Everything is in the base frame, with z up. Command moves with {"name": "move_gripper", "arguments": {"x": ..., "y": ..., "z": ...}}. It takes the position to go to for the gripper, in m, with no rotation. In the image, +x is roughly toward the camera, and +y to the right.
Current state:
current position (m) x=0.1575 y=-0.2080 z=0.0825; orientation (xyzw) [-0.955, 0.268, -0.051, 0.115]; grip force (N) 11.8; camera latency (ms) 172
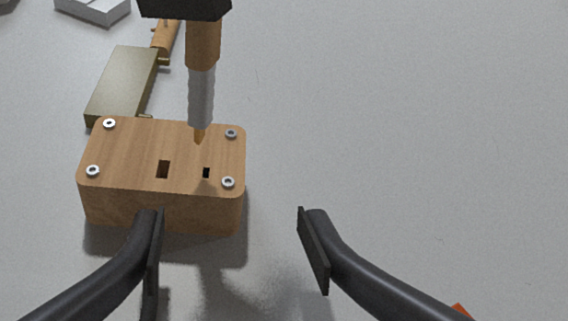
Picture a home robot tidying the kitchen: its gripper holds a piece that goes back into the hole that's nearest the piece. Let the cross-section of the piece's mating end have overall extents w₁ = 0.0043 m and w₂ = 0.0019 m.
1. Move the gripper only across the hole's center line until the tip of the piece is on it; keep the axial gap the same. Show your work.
Now at x=0.1575 y=-0.2080 z=0.0825
Move by x=0.0027 y=0.0024 z=0.0000
x: 0.1575 + 0.0027 = 0.1602
y: -0.2080 + 0.0024 = -0.2056
z: 0.0825 + 0.0000 = 0.0825
Final answer: {"name": "move_gripper", "arguments": {"x": 0.1602, "y": -0.2056, "z": 0.0825}}
